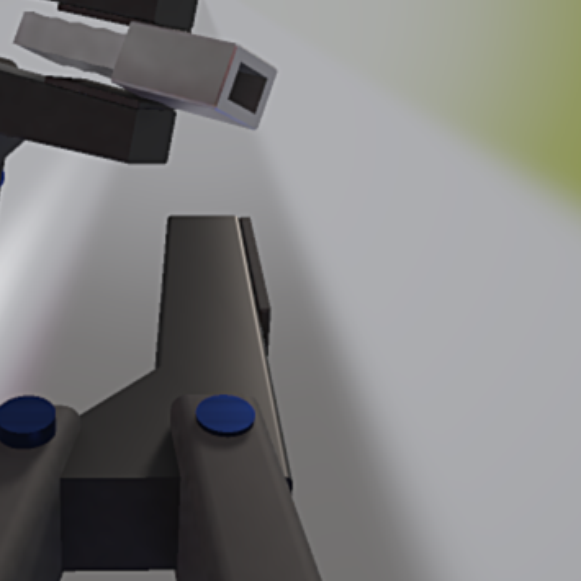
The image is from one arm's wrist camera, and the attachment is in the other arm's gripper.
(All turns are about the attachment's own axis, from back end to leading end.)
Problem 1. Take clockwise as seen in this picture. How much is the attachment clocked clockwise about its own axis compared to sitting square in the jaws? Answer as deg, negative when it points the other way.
+14

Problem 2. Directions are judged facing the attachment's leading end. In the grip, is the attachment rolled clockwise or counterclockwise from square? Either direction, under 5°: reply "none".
Clockwise

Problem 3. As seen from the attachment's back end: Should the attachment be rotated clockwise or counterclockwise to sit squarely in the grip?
Clockwise
